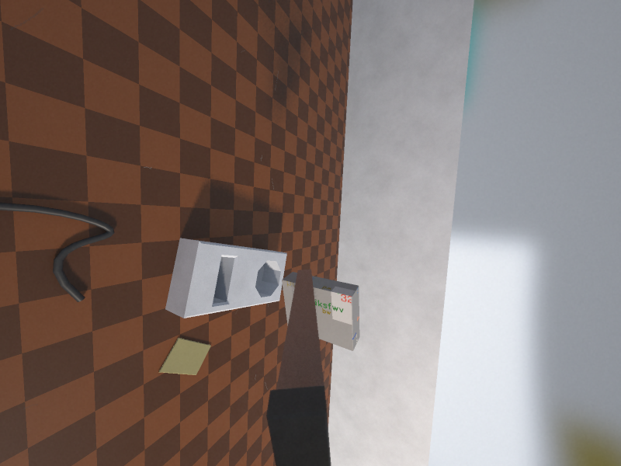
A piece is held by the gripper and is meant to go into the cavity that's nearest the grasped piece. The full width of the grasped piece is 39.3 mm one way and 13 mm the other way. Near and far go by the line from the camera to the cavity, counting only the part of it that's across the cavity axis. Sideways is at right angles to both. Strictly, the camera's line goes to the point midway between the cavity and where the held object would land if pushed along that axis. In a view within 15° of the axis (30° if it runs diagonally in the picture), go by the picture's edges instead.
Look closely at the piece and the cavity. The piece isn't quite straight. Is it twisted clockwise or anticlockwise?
anticlockwise

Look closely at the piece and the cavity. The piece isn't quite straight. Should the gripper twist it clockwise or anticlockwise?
clockwise
